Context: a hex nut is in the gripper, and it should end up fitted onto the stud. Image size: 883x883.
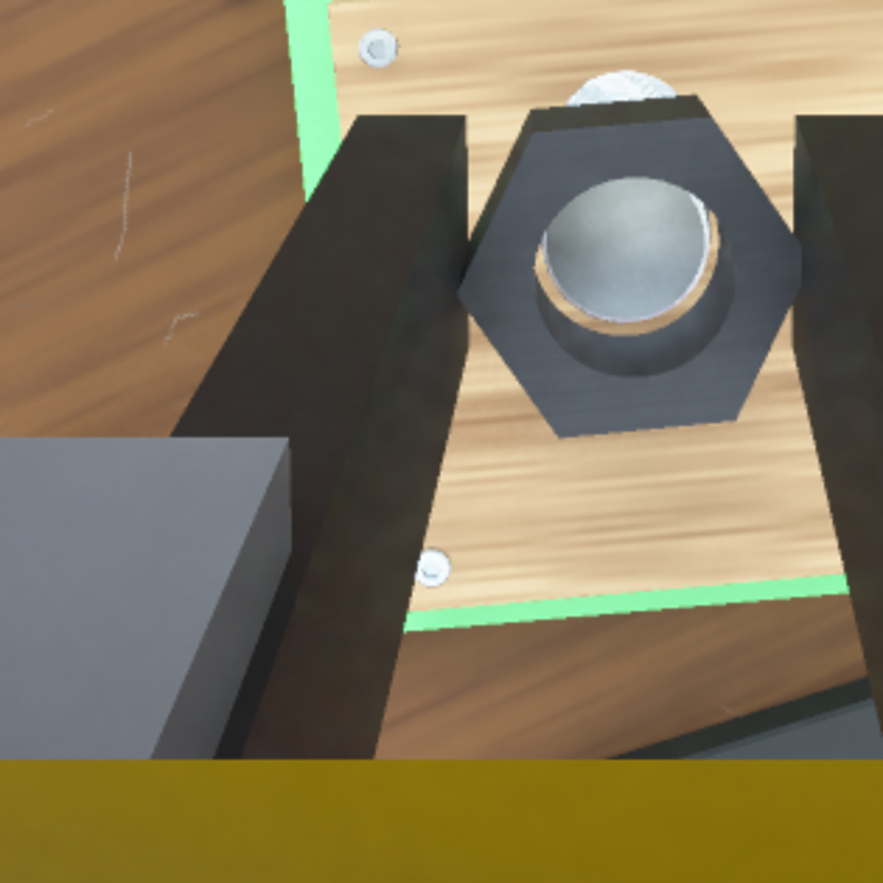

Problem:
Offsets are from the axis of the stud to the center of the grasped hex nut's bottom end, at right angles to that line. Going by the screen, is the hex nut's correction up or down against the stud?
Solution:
The correction is down on the screen.
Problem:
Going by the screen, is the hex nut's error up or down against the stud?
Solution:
The error is up on the screen.
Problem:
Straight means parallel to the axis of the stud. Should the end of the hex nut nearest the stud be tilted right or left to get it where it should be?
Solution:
right
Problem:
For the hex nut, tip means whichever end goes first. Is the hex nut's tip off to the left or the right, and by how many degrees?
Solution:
The left, 4°
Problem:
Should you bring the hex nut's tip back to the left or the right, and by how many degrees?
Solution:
The right, 4°
